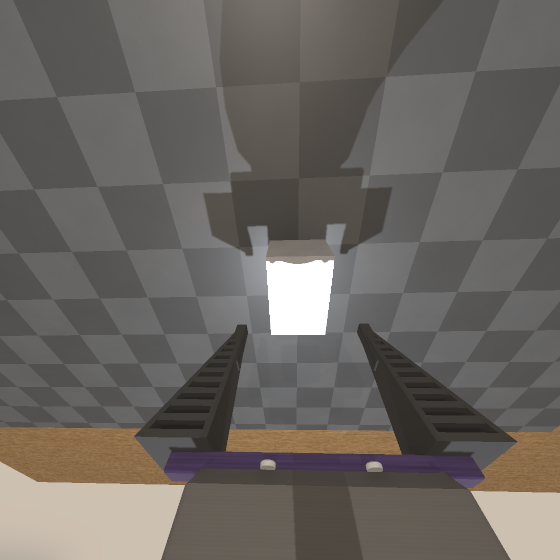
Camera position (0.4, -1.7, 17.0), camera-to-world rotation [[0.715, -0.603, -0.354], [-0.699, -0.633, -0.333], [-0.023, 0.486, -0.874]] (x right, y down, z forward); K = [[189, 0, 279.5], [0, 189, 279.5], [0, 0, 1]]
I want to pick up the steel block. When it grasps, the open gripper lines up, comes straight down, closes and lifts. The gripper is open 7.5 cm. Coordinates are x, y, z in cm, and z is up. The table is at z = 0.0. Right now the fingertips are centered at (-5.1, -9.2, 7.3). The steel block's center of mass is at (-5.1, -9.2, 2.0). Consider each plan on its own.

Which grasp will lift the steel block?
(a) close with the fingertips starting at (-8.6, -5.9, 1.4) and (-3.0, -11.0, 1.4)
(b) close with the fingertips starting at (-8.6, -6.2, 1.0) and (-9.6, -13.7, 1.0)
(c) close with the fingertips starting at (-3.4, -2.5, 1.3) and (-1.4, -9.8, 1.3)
(a)
